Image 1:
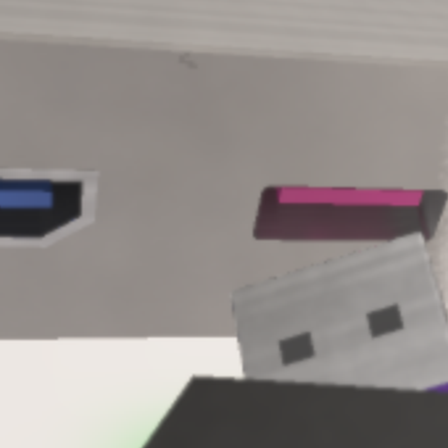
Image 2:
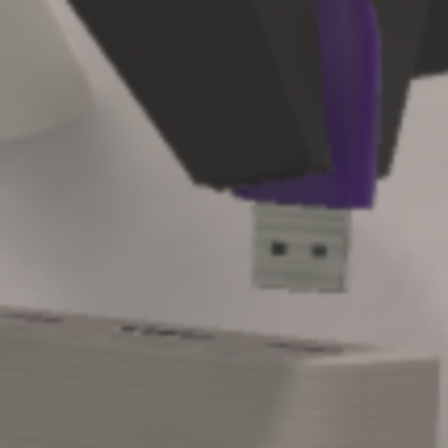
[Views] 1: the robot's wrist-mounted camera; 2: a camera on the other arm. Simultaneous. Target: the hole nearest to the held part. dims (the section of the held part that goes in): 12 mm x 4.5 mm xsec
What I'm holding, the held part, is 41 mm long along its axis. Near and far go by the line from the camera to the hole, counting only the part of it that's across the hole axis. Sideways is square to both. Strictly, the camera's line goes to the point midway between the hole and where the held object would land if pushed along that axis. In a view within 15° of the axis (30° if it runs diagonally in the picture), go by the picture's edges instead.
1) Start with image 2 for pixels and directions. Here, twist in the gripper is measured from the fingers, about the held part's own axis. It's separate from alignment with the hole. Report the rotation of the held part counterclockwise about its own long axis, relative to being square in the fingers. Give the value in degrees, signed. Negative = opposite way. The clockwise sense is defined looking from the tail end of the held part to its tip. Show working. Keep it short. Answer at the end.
Across its tip, its midline runs from [255, 286] to [346, 293]
Square in the fingers, that would run from [260, 286] to [341, 293]
So it's rolled about 17° counterclockwise
Final answer: 17
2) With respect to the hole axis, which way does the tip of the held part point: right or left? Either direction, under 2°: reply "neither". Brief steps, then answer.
Tip at [301, 290]
10 mm back along its center line: [303, 219]
If it were straight, that would be at [303, 219]
The difference has a component of 0.0 px left
At about 7.81 px/mm, that's 0.0 / 7.81 = 0.0 mm
Its tail end leans asin(0.0 / 10) = 0° that way
Final answer: neither
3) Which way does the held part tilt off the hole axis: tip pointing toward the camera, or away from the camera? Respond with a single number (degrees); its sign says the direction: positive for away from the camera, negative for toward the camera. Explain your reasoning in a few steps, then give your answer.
If it were straight, the held part would be seen about 87° from end-on
It's seen about 87° from end-on
Its tail end leans 87 - 87 = 0°
Final answer: 0
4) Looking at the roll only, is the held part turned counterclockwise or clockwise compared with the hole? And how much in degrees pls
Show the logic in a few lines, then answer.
Across its tip, its midline runs from [255, 286] to [346, 293]
Matched to the hole, that would run from [265, 286] to [337, 293]
So it's rolled about 28° counterclockwise
Final answer: 28° counterclockwise
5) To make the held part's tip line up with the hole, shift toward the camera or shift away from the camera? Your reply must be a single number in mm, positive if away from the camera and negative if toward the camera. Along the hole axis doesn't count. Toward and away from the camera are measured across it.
-4.0
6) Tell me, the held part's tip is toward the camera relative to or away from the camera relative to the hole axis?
Away
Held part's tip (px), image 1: [334, 280]
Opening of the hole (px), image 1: [351, 215]
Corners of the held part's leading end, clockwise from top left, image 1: [227, 289], [420, 228], [436, 272], [252, 330]
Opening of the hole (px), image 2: [305, 348]
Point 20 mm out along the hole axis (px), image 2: [310, 204]
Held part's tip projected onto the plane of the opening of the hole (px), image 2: [299, 345]
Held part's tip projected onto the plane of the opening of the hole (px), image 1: [312, 186]
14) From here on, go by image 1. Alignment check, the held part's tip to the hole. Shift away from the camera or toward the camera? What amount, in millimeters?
3.6 mm away
